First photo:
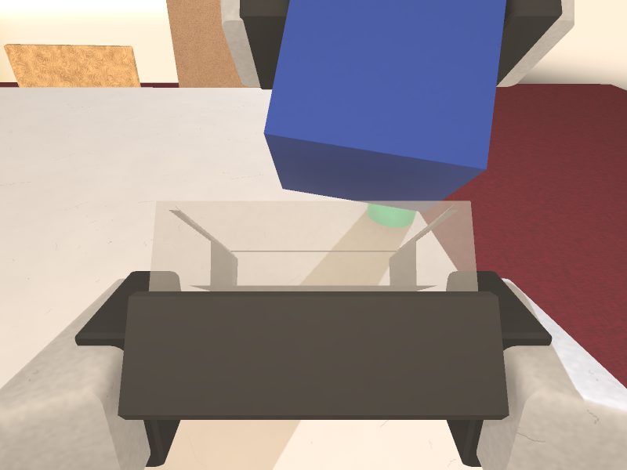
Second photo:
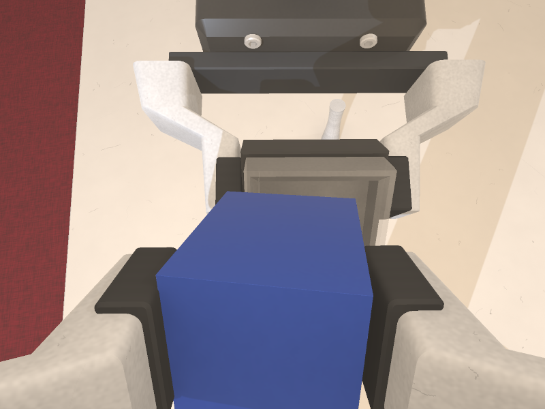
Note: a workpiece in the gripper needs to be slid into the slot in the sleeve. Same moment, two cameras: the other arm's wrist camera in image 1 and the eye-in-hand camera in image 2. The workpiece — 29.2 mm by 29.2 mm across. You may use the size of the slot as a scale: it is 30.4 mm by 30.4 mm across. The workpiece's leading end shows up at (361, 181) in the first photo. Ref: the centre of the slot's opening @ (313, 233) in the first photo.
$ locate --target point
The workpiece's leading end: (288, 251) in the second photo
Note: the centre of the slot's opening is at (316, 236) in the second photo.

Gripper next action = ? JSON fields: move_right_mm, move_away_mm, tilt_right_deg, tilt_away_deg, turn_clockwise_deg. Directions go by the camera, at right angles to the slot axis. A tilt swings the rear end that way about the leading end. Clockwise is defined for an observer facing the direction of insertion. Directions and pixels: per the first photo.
{"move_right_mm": -8.0, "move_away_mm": 0.6, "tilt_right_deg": -10, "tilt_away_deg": 4, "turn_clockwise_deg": 0}
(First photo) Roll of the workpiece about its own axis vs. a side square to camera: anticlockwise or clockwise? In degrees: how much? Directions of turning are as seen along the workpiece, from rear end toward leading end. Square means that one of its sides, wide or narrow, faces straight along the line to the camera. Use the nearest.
4° anticlockwise
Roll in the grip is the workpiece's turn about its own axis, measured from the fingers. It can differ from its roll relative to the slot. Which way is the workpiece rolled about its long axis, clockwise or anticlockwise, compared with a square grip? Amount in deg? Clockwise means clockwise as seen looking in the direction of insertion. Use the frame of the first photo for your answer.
0°
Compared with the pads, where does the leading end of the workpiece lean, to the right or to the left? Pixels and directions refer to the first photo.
Left
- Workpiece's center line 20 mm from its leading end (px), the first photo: (379, 70)
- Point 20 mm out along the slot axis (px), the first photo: (313, 121)
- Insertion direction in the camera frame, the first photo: [0.00, 0.98, -0.20]
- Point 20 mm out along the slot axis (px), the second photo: (328, 285)
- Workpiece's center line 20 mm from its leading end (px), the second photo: (276, 303)
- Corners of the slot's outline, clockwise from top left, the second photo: (258, 184), (380, 183), (366, 282), (260, 283)
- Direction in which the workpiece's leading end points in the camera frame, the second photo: [0.16, -0.36, 0.92]
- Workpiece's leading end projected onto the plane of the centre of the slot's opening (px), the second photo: (286, 233)
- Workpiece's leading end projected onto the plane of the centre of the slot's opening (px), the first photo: (362, 232)
